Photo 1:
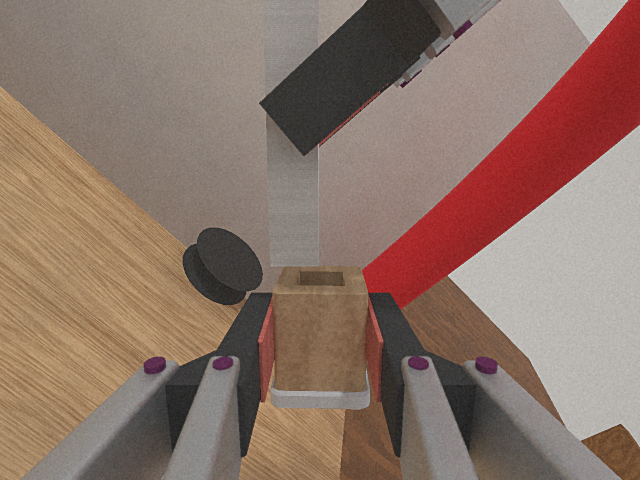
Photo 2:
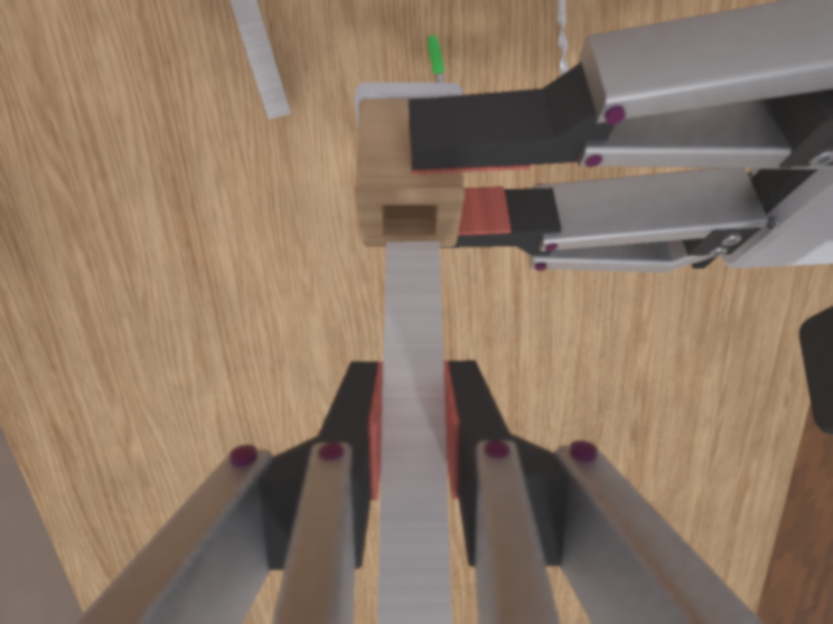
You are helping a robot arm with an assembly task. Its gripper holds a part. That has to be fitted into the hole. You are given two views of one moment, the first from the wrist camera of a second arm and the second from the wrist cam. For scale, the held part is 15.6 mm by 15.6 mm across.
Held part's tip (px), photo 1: [296, 259]
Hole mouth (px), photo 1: [321, 277]
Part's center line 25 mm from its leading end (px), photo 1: [295, 186]
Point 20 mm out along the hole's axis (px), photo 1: [321, 221]
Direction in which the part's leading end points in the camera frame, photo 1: [0.00, 0.98, 0.18]
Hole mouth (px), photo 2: [409, 221]
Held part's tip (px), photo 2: [413, 255]
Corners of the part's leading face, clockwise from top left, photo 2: [386, 242], [439, 242], [437, 267], [389, 267]
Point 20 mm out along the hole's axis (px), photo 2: [410, 281]
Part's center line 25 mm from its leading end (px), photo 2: [413, 331]
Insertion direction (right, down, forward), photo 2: [-0.01, -0.91, 0.42]
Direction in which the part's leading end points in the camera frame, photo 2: [-0.01, -0.91, 0.42]
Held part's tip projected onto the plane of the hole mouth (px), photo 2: [412, 237]
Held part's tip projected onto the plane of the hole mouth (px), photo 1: [296, 278]
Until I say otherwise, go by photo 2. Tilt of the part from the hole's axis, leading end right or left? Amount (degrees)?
Right, 0.3 degrees
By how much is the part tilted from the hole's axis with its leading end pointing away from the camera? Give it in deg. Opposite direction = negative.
-0.2
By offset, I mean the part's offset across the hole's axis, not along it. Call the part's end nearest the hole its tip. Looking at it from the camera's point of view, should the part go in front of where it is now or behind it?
front
